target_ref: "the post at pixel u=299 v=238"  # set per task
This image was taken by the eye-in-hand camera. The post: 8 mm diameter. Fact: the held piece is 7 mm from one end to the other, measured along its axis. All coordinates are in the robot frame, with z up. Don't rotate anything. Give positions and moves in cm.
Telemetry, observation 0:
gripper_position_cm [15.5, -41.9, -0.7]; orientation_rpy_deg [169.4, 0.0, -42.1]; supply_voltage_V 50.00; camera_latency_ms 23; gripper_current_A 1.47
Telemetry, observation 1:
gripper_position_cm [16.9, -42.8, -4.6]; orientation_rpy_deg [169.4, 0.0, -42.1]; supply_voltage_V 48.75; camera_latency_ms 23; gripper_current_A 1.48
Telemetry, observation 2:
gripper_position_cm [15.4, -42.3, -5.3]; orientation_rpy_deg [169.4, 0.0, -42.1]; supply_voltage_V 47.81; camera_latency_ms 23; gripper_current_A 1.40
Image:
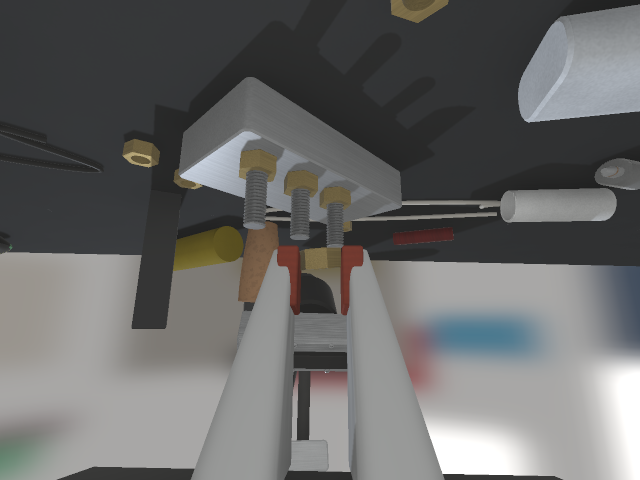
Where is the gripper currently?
[15.4, -42.3, -5.3]
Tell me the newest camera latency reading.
23 ms
